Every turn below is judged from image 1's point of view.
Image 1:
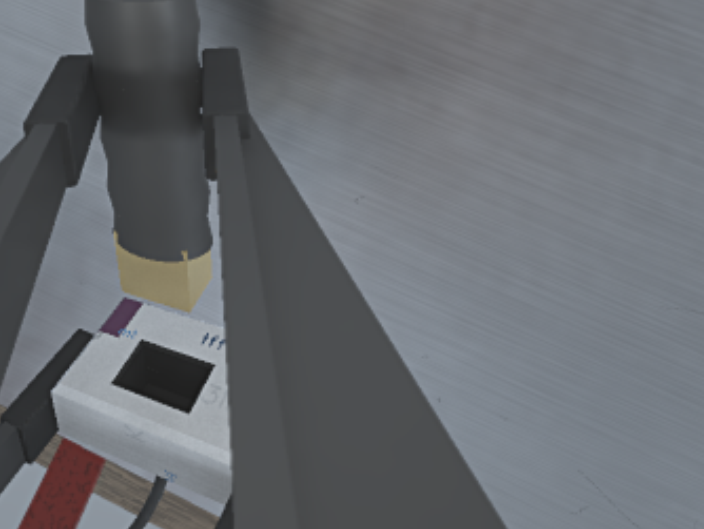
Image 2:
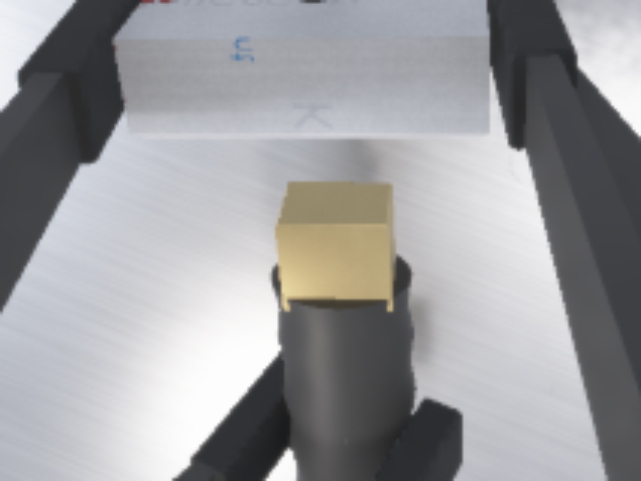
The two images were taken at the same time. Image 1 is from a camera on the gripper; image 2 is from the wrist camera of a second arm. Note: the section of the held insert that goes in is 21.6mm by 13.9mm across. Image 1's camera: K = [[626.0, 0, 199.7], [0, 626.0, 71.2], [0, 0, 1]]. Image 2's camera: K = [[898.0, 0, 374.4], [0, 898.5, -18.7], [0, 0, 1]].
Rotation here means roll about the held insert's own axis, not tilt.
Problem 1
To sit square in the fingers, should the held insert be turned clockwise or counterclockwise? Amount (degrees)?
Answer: 25° counterclockwise

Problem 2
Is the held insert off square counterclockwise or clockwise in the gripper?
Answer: Clockwise
